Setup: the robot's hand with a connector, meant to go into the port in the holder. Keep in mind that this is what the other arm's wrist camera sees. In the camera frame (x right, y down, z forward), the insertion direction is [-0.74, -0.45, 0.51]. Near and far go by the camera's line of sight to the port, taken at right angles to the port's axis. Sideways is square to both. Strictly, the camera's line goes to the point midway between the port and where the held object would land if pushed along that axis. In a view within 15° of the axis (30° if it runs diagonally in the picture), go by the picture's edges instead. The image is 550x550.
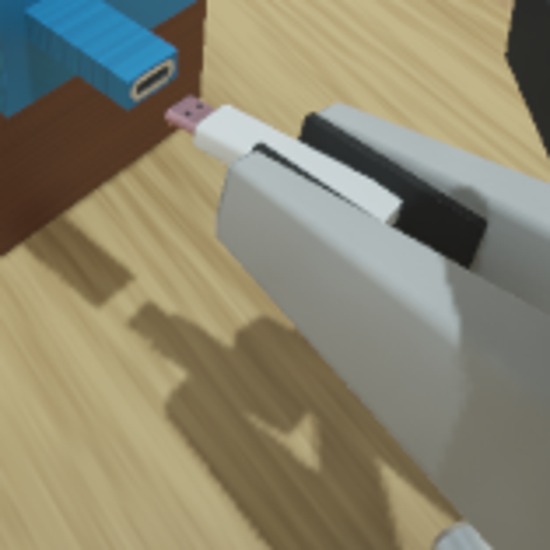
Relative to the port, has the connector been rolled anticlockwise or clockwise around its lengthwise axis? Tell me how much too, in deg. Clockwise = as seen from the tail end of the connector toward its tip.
Hard to tell from this view: somewhere between 24 degrees clockwise and 11 degrees anticlockwise. A closer look or another angle would help.
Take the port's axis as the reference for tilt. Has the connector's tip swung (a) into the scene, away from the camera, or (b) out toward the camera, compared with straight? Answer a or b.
b
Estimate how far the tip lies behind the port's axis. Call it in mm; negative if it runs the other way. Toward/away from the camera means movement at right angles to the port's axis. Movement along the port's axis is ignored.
1.3
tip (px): [177, 107]
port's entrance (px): [152, 79]
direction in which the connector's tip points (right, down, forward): [-0.81, -0.39, 0.43]
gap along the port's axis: 6.7 mm
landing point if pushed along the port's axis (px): [150, 89]
